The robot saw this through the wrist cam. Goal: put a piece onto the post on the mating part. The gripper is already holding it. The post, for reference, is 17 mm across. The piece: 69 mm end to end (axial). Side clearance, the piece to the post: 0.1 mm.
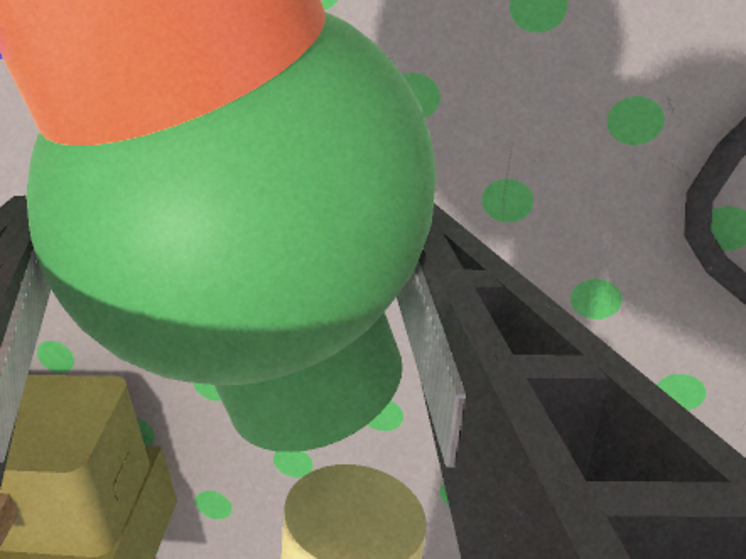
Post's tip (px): (354, 514)
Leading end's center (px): (315, 385)
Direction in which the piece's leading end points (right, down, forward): [0.35, 0.84, 0.41]
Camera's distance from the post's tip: 12.8 cm
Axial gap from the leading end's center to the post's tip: 13.7 mm
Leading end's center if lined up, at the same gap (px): (364, 424)
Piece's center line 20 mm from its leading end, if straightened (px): (326, 241)
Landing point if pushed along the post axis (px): (308, 473)
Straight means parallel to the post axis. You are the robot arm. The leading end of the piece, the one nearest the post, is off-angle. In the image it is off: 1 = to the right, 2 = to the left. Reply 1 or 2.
1
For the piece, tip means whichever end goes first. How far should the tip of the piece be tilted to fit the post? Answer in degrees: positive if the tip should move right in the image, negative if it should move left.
-22°
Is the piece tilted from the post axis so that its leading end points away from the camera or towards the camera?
Away
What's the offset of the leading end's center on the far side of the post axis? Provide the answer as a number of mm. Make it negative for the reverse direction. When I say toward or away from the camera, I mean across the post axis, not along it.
5.9
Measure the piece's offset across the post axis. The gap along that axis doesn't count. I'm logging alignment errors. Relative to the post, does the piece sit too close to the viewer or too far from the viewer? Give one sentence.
It sits too far from the viewer.
